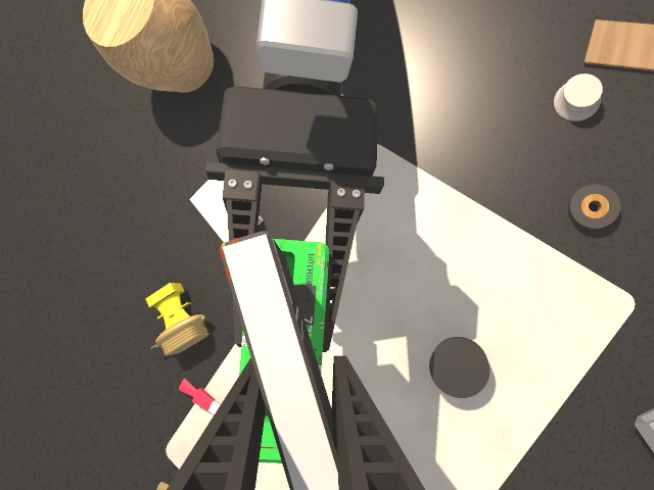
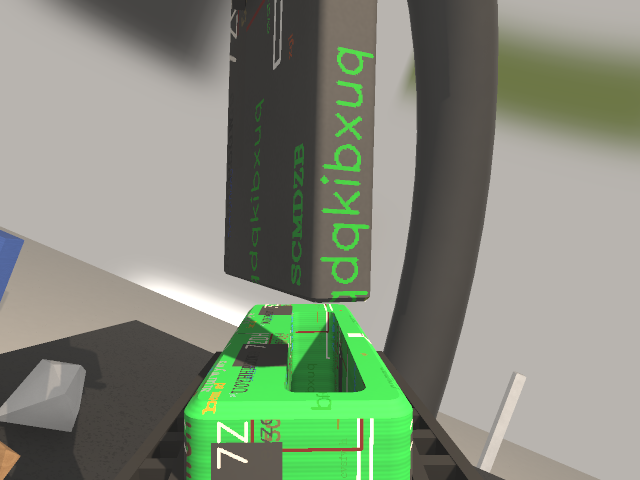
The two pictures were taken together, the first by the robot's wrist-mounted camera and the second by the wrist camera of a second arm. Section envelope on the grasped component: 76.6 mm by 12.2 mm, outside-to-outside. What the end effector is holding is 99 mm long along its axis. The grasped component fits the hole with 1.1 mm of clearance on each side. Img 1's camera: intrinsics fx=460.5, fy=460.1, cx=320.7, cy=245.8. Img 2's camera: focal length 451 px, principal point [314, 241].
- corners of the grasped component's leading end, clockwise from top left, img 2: [225, 273], [256, 273], [368, 301], [316, 303]
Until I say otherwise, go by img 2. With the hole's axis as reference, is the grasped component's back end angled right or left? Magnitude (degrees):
right, 1 deg
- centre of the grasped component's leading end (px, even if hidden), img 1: [296, 340]
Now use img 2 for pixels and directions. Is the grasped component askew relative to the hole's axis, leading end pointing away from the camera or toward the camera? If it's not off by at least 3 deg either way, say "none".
none
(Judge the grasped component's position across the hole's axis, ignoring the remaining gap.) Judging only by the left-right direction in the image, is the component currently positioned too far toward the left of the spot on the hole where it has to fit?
Yes
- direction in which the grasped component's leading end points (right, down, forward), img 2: [-0.03, 1.00, -0.01]
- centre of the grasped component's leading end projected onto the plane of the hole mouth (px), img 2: [276, 338]
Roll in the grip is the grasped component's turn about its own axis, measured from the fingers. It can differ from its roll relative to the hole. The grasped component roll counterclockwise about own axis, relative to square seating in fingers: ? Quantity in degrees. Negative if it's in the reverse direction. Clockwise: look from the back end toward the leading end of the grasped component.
18
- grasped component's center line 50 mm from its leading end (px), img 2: [281, 89]
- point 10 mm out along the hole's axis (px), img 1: [272, 337]
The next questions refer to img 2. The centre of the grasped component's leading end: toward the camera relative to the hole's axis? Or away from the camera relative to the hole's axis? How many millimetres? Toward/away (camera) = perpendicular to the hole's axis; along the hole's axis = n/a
away, 0.6 mm
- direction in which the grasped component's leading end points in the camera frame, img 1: [-0.04, 0.07, 1.00]
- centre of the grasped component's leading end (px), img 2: [276, 283]
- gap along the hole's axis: 14.0 mm
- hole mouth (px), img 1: [273, 335]
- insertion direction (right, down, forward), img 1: [-0.07, 0.10, 0.99]
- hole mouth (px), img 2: [317, 338]
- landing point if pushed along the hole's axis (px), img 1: [295, 337]
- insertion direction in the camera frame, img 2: [0.00, 1.00, 0.02]
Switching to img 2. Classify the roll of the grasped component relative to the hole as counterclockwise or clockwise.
counterclockwise
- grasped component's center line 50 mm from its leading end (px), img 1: [294, 361]
